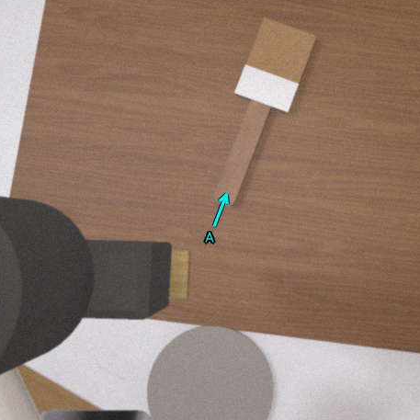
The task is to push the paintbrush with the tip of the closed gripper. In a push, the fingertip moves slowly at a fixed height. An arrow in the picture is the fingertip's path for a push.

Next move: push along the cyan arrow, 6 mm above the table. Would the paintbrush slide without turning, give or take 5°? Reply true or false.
true
